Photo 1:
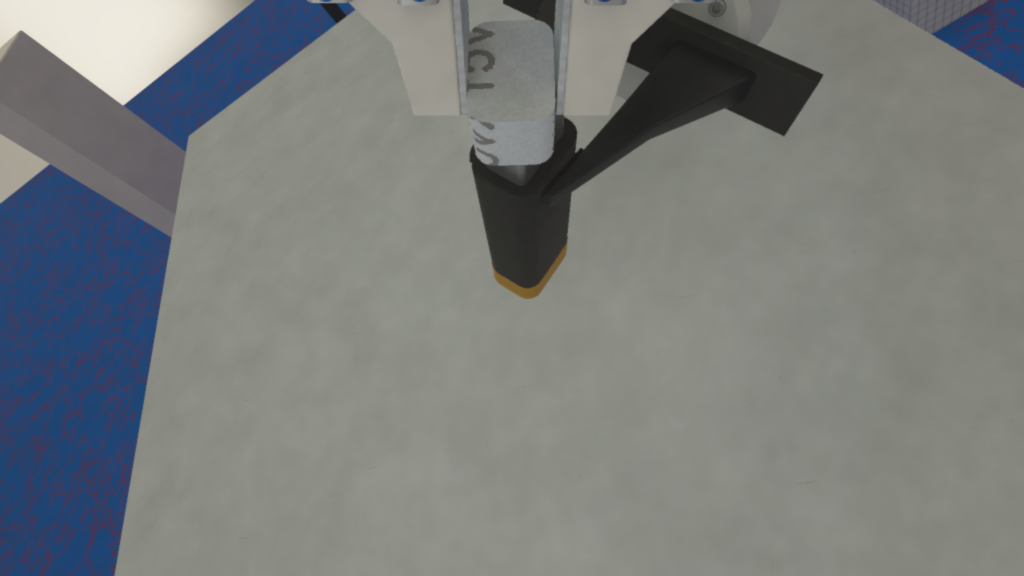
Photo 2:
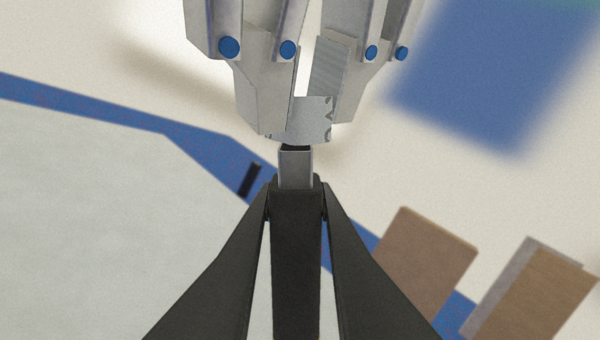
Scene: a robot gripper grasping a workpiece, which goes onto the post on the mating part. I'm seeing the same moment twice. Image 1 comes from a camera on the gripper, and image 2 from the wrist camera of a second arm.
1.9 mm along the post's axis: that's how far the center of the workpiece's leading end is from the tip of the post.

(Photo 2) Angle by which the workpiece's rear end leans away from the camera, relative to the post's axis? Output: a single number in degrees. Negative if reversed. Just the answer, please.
0
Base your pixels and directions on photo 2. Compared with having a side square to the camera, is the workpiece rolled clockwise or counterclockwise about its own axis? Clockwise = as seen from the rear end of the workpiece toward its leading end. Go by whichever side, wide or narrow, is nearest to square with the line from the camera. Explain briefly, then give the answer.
Across its leading end, its midline runs from (276, 141) to (315, 137)
Square to the camera, that would run from (273, 139) to (319, 139)
So it's rolled about 33° counterclockwise
Final answer: counterclockwise
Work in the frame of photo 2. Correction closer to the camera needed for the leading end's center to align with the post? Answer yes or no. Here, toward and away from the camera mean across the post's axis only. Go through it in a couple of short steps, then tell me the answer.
Photo 2: leading end at (296, 139), post at (295, 146)
Photo 1: leading end at (514, 117), post at (523, 114)
Let g be the gap along the axis, d the offset away from photo 2's camera, and s the offset to the right in photo 2
s ≈ 0.3 mm
In photo 2 it looks 2.4 mm out along the axis: 0.98 g + 0.18 d = 2.4
In photo 1 it looks -0.6 mm out along the axis: 0.61 g - 0.65 d + 0.46 s = -0.6
Solving: g = 1.9 mm, d = 2.9 mm
Final answer: yes
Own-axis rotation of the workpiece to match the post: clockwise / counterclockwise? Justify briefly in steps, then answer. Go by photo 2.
Across its leading end, its midline runs from (276, 141) to (315, 137)
Matched to the post, that would run from (273, 139) to (319, 139)
So it's rolled about 34° counterclockwise
Final answer: clockwise
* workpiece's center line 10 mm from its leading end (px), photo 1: (512, 86)
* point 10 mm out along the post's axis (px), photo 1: (521, 83)
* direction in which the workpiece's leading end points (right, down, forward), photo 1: [0.05, 0.35, 0.94]
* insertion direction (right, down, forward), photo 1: [0.05, 0.35, 0.94]
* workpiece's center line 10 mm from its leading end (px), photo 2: (296, 111)
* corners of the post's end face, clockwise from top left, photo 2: (280, 141), (311, 141), (313, 151), (276, 151)
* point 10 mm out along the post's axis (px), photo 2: (295, 117)
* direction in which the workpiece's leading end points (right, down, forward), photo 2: [0.00, 0.96, 0.27]
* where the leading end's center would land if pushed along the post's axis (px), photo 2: (296, 144)
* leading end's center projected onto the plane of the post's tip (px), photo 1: (514, 123)
